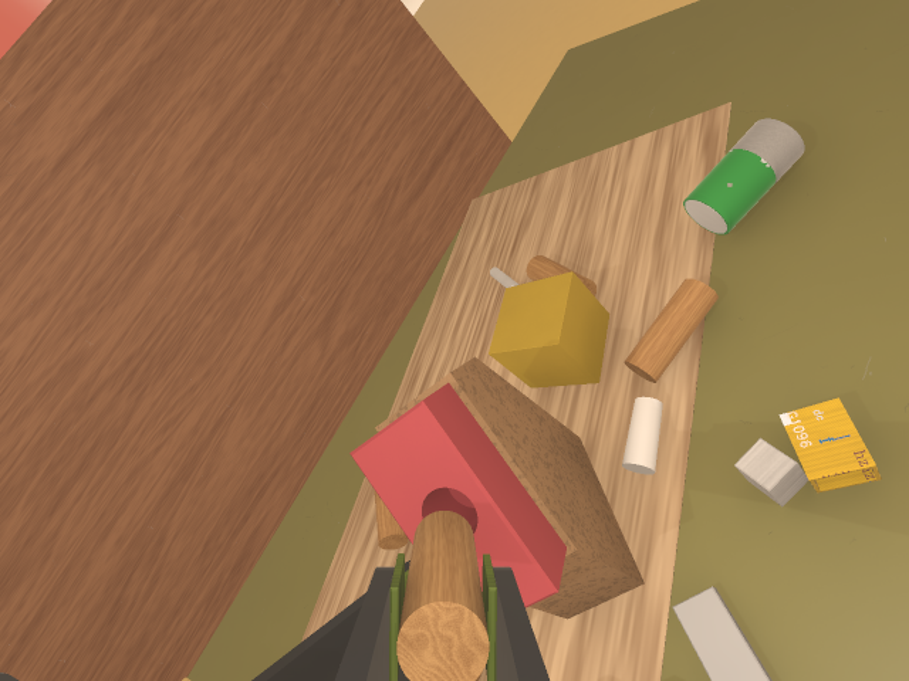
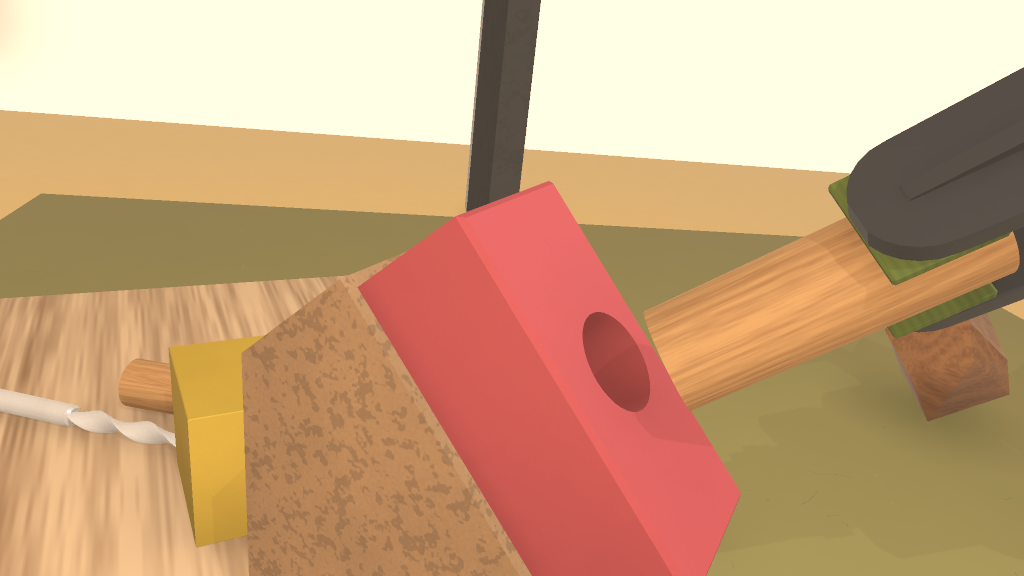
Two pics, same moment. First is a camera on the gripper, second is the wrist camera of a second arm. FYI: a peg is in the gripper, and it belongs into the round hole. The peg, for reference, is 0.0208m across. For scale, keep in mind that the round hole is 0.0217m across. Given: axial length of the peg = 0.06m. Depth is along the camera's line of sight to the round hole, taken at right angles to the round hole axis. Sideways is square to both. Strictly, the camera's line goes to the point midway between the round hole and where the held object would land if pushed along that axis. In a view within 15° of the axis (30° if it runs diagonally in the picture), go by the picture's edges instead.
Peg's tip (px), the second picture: (667, 360)
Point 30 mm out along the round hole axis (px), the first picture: (417, 562)
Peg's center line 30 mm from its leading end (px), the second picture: (817, 293)
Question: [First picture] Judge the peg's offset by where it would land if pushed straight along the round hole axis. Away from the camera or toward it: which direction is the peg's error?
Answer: Away from the camera.
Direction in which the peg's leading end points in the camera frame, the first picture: [-0.02, 0.00, 1.00]
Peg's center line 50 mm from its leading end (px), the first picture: (443, 623)
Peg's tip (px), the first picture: (444, 540)
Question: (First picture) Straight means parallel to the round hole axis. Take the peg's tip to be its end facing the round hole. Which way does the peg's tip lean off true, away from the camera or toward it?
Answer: Away
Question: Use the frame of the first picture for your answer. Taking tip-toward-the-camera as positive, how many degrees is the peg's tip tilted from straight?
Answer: -17.5 degrees
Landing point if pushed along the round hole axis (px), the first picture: (453, 526)
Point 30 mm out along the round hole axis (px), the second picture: (749, 297)
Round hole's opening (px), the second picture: (617, 360)
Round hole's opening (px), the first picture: (449, 515)
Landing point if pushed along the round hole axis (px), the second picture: (625, 379)
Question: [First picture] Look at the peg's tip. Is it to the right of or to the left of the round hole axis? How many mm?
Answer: Right, 3.3 mm
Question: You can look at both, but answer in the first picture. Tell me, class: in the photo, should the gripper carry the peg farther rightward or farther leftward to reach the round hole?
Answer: It should carry it farther leftward.
